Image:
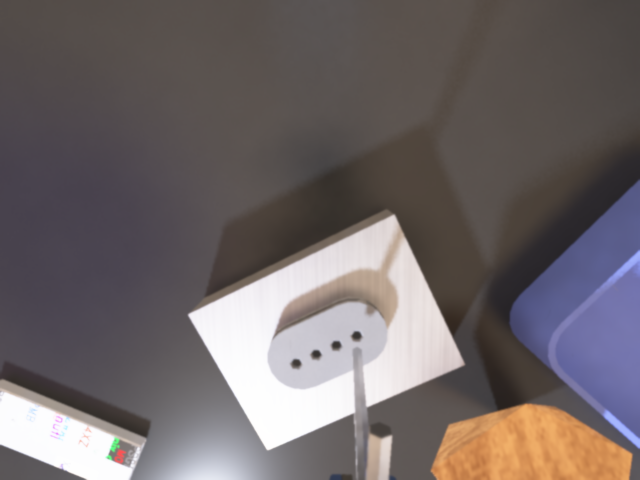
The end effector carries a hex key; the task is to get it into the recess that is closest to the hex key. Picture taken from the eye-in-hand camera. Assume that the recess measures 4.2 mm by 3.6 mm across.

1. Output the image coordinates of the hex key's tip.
[356, 351]
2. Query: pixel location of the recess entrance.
[357, 336]
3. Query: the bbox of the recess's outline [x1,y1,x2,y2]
[351, 331, 362, 340]
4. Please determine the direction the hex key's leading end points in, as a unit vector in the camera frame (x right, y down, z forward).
[0.06, -0.20, 0.98]
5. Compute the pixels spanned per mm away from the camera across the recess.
2.6
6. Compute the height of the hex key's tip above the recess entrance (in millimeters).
7 mm
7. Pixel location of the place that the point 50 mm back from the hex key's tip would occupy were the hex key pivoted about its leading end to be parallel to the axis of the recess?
[371, 456]
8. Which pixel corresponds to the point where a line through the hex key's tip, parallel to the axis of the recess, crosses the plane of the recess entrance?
[355, 342]
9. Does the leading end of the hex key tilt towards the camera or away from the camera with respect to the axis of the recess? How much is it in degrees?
Towards, 1°
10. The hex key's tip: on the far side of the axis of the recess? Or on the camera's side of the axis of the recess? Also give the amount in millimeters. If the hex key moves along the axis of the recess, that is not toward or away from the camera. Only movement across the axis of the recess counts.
Far side, 2 mm
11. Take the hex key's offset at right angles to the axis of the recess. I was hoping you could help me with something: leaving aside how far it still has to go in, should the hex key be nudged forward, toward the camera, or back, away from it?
forward
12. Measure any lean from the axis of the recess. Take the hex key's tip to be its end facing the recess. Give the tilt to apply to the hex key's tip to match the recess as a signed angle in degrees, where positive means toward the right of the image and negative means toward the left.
-2°
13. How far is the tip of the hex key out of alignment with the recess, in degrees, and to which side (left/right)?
2 degrees, right
